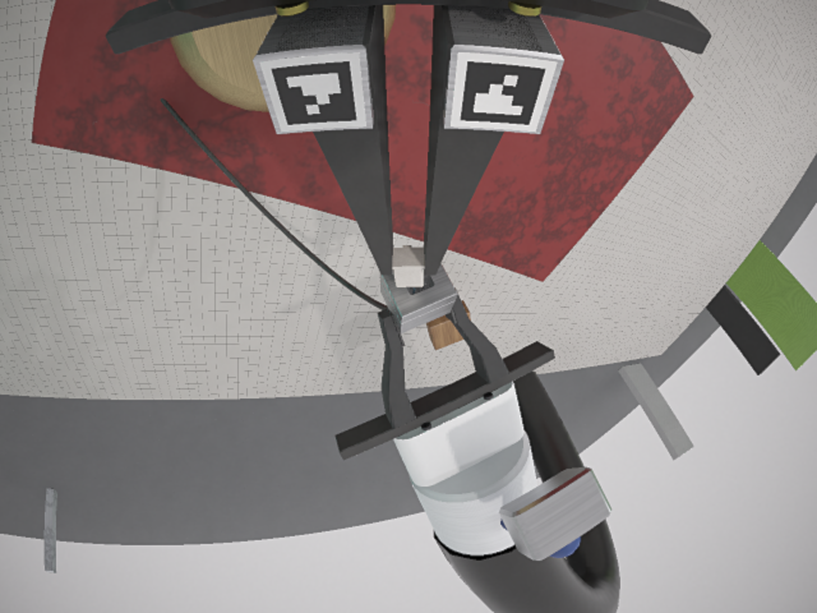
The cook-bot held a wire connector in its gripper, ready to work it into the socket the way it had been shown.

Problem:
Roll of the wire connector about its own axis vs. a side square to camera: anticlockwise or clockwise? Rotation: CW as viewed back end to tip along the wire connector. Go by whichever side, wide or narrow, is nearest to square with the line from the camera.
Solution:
Clockwise
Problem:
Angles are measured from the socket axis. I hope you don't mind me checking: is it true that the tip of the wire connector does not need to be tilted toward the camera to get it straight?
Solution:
Yes
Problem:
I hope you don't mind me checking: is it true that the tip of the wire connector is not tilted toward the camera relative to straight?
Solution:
No
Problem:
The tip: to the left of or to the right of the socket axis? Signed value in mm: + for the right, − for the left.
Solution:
-4
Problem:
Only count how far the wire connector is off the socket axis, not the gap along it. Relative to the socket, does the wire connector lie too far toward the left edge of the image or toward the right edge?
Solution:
It lies too far toward the left edge.
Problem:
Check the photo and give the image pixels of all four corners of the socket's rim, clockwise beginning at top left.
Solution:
(401, 278), (426, 268), (435, 285), (410, 295)
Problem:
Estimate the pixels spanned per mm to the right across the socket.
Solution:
2.5
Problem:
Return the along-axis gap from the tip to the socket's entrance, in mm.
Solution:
5 mm
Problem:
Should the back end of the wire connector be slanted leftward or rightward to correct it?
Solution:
It should be slanted rightward.
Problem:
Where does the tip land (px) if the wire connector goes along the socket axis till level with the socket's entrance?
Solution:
(409, 283)
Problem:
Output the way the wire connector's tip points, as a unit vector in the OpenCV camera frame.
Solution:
[0.05, 0.42, 0.91]
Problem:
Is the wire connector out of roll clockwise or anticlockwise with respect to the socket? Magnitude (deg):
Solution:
Clockwise, 25 deg
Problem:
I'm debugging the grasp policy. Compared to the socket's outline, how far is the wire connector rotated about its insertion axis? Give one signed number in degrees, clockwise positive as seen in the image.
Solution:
25°
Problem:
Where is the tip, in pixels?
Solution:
(409, 278)
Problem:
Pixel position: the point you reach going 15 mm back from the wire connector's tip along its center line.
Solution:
(407, 258)
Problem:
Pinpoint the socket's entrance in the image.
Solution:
(418, 282)
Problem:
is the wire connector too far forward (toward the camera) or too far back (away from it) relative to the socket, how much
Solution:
too far forward, 1 mm
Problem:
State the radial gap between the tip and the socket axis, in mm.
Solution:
4 mm
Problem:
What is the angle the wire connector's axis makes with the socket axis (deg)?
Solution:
7 deg
